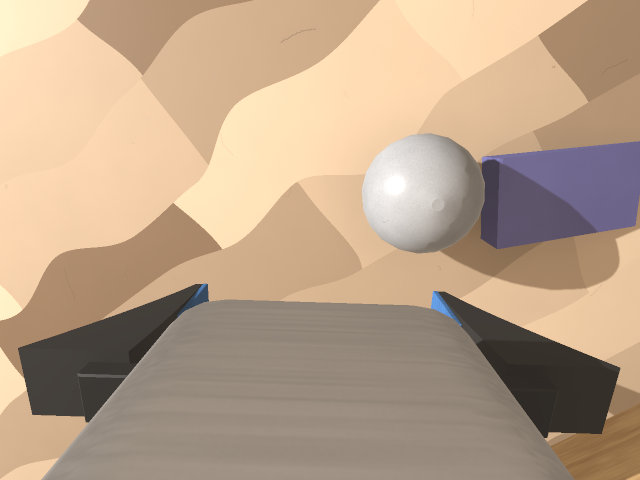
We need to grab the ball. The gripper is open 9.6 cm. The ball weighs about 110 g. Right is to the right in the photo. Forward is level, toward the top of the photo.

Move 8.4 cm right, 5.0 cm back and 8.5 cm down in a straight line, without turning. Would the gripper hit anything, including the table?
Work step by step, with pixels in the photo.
Path of the gripper's tip: (319, 297) to (444, 313)
Height above the table: 10.8 cm to 2.3 cm
Nothing is in the way.
Answer: No.
